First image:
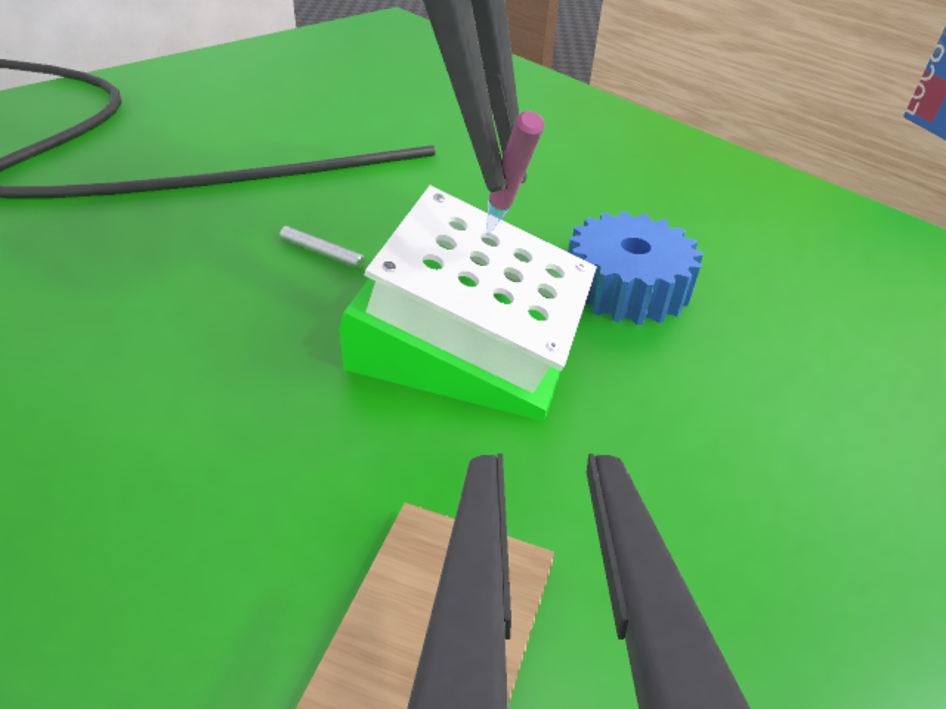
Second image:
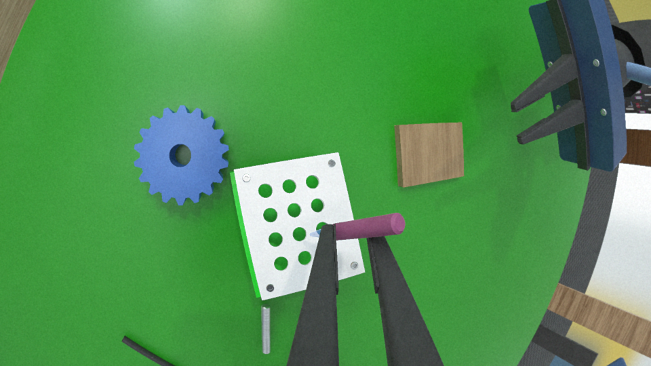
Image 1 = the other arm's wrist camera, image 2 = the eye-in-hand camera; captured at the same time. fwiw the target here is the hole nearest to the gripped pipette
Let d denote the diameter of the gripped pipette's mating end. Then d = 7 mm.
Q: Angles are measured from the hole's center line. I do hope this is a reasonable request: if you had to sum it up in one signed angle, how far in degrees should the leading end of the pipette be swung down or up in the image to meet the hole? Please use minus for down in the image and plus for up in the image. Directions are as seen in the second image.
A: +4.3°
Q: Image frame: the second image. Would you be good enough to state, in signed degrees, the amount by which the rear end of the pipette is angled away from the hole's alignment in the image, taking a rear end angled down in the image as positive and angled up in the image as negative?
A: -4.3°
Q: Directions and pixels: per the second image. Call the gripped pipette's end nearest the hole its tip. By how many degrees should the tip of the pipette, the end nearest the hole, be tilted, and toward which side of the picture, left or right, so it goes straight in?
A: 20.0° to the right
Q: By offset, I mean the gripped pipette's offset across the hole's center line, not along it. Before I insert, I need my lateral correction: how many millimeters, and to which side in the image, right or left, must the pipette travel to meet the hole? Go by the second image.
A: 2.8 mm, left
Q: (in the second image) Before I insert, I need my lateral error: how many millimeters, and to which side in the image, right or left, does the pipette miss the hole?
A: 2.8 mm, right
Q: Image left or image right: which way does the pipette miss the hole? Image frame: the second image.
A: Image right
